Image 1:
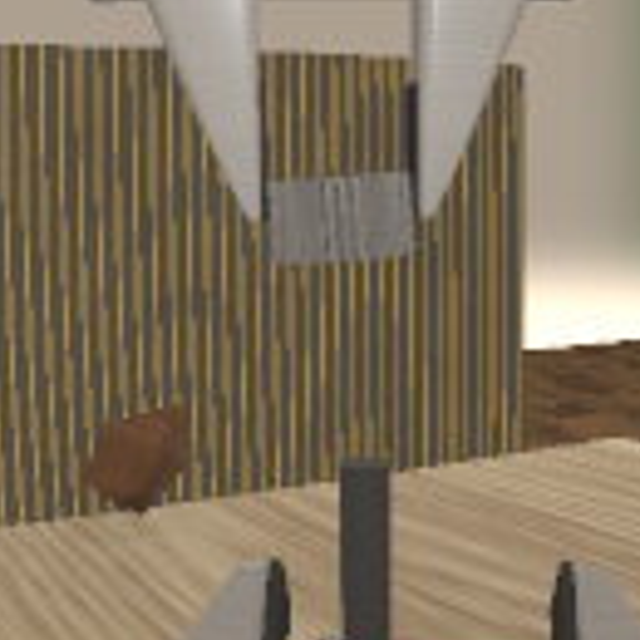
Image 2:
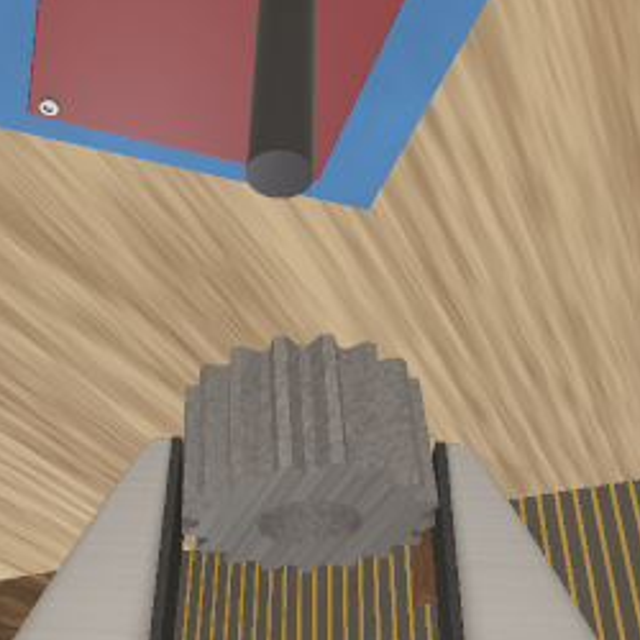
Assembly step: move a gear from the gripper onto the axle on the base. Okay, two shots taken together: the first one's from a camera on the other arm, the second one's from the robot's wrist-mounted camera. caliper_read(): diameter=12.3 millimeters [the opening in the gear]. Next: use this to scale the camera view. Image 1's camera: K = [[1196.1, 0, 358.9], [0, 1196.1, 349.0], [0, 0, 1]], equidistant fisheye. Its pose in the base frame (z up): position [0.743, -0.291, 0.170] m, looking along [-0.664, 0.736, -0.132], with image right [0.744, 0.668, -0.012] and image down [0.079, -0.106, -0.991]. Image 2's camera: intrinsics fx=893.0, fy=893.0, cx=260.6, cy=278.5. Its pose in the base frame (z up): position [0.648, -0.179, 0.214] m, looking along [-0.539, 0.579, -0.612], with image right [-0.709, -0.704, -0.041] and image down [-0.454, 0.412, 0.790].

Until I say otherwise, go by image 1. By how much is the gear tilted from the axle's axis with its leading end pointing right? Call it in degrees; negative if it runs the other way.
4

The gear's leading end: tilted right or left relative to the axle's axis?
Right

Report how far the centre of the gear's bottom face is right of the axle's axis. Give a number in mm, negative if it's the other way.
-3.8

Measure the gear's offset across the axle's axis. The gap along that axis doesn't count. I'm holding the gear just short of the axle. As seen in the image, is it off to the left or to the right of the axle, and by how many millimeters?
To the left, 3.8 mm

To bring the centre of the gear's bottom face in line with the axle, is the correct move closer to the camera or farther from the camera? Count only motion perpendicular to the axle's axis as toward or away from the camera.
Farther
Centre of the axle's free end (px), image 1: (364, 462)
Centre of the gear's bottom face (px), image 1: (343, 256)
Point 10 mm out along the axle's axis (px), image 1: (363, 417)
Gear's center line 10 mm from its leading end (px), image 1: (339, 207)
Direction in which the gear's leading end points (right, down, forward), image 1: [0.08, 0.99, 0.15]
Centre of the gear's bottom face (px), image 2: (302, 401)
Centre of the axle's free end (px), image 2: (279, 175)
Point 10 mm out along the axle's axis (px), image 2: (277, 221)
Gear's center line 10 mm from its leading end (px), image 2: (306, 474)
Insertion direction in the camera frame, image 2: [0.04, -0.79, 0.61]
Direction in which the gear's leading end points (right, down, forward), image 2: [-0.02, -0.78, 0.63]
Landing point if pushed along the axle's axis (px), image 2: (306, 153)
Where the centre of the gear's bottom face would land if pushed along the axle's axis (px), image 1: (346, 468)

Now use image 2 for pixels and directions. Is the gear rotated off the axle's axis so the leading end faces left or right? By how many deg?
4 degrees left

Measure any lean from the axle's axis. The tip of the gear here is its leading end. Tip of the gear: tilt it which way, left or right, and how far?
4° to the right

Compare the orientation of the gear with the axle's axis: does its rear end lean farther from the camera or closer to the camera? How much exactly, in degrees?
1 degree closer

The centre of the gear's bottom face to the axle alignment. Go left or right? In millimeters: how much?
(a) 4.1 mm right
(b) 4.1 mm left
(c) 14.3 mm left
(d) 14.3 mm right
b

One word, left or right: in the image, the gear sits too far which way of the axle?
right
